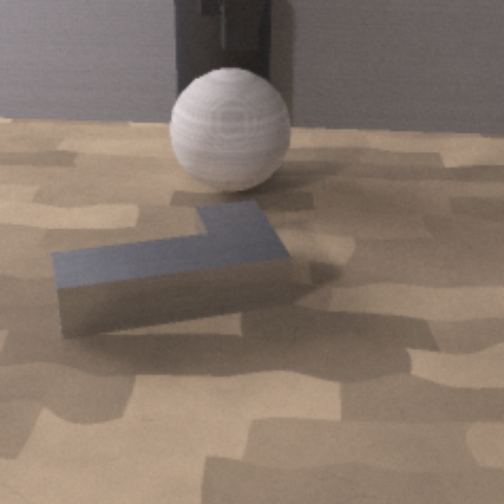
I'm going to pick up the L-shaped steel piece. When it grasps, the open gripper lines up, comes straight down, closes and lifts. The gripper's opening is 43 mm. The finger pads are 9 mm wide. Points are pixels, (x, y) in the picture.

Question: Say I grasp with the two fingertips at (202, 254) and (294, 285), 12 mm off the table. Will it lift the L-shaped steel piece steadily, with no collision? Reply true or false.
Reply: false
